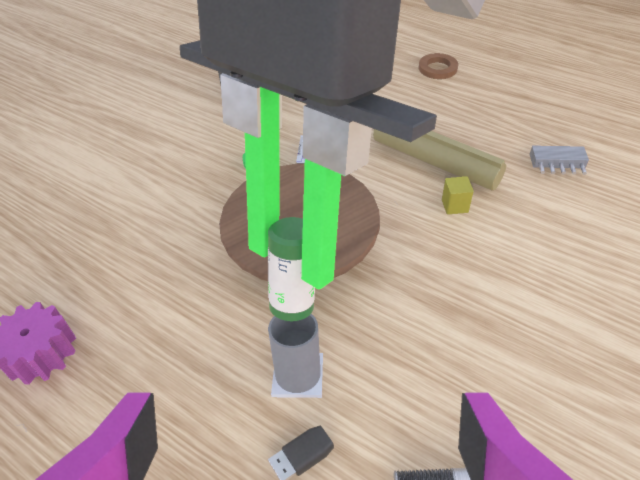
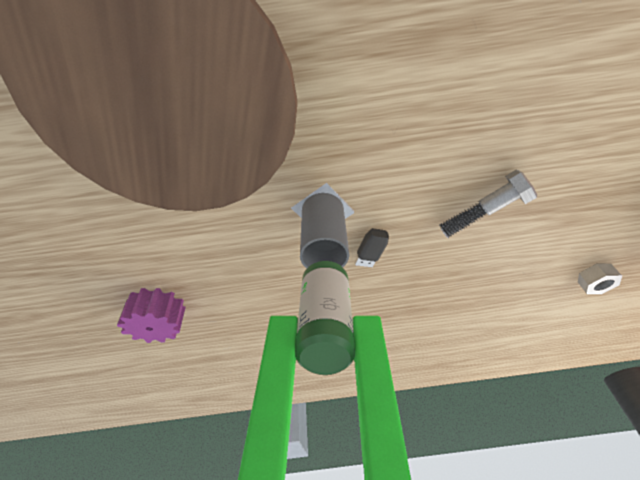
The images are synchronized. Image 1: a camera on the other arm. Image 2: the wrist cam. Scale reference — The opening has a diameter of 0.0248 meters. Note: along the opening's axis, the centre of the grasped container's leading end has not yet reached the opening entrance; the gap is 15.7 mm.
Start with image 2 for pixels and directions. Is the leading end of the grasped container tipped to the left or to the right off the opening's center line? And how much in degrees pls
1° right
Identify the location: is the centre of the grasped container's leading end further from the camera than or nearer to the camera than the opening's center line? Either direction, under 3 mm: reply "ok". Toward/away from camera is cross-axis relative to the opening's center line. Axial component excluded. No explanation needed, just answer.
ok
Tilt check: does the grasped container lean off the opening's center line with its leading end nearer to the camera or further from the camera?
further
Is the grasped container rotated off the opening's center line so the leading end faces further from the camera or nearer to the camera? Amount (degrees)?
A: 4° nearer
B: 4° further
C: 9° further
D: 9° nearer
C
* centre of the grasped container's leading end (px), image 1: (291, 308)
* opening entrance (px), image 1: (293, 327)
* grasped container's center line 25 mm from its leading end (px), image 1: (292, 271)
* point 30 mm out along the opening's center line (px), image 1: (289, 290)
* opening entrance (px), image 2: (324, 256)
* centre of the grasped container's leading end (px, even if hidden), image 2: (325, 277)
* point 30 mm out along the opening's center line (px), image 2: (326, 299)
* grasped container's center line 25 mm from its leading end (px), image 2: (325, 311)
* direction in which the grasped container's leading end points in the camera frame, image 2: [0.00, -0.54, 0.84]
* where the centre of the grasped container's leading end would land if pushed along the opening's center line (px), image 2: (324, 256)
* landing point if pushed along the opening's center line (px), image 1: (293, 327)
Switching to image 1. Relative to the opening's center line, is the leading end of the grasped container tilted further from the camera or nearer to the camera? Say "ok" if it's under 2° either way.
nearer
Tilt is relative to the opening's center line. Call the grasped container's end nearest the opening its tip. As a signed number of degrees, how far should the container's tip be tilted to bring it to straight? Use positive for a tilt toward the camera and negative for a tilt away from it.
-7°
